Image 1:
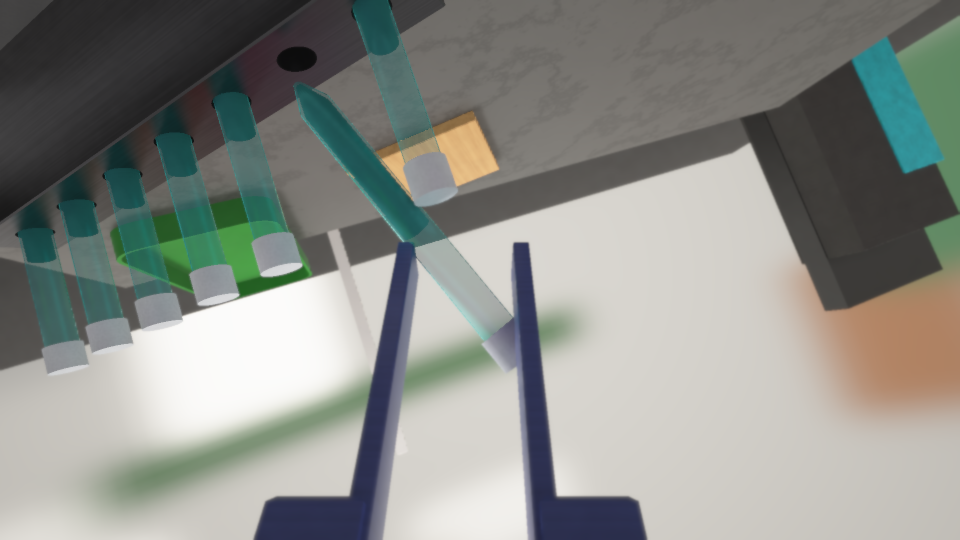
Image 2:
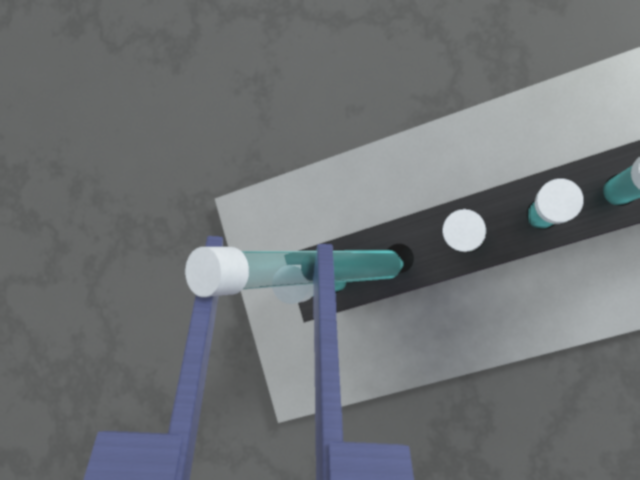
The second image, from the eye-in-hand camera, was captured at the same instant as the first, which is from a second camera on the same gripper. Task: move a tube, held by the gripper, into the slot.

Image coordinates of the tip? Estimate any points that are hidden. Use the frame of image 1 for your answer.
(297, 84)
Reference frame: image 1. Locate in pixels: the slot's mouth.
(297, 59)
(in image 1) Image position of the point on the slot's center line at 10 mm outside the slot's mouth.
(308, 94)
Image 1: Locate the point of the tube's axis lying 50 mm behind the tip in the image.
(421, 235)
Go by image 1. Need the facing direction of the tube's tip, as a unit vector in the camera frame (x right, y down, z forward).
[-0.64, -0.76, 0.12]
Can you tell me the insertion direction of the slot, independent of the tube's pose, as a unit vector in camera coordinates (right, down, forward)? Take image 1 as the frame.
[-0.33, -0.94, 0.10]
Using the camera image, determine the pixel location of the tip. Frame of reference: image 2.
(400, 264)
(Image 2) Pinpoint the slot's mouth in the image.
(398, 258)
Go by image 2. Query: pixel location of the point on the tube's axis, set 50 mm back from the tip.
(308, 267)
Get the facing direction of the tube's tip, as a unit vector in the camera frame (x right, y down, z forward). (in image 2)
[0.57, 0.01, 0.82]
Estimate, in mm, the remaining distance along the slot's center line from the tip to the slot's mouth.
7.7 mm
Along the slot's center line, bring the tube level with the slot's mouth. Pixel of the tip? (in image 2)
(403, 263)
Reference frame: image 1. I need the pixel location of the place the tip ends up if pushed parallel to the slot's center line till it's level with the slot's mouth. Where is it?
(288, 57)
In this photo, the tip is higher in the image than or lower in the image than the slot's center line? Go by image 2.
lower
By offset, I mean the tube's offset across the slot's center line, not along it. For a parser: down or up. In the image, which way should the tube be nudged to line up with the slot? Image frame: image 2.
up
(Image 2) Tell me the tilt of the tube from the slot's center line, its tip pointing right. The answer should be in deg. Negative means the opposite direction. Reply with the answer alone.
20
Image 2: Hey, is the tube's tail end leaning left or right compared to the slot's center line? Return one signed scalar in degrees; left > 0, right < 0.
20
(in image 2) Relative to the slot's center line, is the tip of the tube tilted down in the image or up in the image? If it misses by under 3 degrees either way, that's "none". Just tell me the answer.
none
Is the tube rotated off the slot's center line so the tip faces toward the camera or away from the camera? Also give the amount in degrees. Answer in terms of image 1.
away, 7 degrees
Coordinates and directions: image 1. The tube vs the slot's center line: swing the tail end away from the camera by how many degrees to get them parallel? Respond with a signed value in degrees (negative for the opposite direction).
7
